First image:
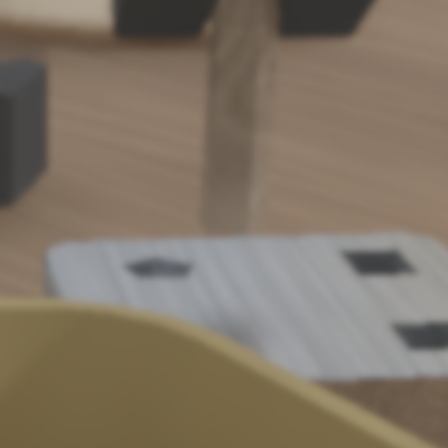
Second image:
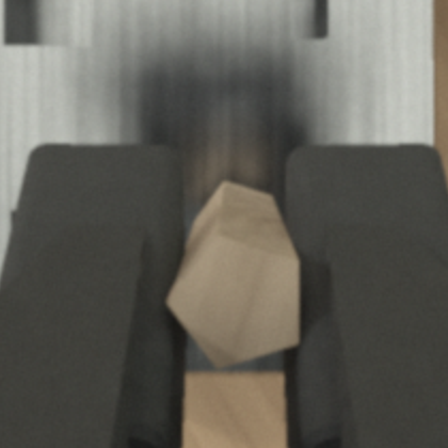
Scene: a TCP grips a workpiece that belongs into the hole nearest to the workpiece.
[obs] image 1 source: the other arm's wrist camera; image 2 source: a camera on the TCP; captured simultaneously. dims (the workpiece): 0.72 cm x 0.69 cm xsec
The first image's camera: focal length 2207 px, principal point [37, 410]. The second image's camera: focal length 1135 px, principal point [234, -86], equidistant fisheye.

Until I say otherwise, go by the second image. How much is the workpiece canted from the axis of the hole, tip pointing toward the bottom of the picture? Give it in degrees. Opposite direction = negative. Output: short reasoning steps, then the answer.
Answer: Tip at [237, 220]
30 mm back along its center line: [238, 267]
If it were straight, that would be at [246, 278]
The difference has a component of 11.0 px toward the top of the picture
At about 15.27 px/mm, that's 11.0 / 15.27 = 0.7 mm
Its rear end leans asin(0.7 / 30) = 1° that way, so its tip points toward the bottom of the picture
Answer: 1
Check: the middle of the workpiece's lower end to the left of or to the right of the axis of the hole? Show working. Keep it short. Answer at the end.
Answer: Tip at [237, 220], hole at [309, 262]
Gap along the axis ≈ 6.0 mm
Pushed straight in, it lands at [236, 212]
Its miss has a component of 73.1 px to the left
Scale that way ≈ 10.51 px/mm
Offset = 73.1 / 10.51 = 7.0 mm
Answer: left
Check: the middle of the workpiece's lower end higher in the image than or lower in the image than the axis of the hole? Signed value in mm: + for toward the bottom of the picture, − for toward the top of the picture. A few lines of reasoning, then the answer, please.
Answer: Tip at [237, 220], hole at [309, 262]
Gap along the axis ≈ 6.0 mm
Pushed straight in, it lands at [236, 212]
Its miss has a component of 50.6 px toward the top of the picture
Scale that way ≈ 10.28 px/mm
Offset = 50.6 / 10.28 = 4.9 mm
Answer: -4.9
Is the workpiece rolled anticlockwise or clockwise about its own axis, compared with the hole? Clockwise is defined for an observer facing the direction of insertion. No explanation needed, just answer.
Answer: clockwise
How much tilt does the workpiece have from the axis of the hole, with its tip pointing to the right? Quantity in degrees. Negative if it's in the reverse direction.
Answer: 1
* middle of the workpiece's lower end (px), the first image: [231, 227]
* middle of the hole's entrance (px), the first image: [159, 268]
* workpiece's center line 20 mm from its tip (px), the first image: [241, 47]
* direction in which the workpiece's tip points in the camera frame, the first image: [-0.02, 0.92, 0.38]
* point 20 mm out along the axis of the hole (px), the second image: [329, 303]
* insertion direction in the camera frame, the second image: [-0.02, 0.14, 0.99]
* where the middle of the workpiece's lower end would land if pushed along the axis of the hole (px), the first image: [228, 280]
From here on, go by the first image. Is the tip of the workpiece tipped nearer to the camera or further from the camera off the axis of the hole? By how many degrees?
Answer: further, 1°
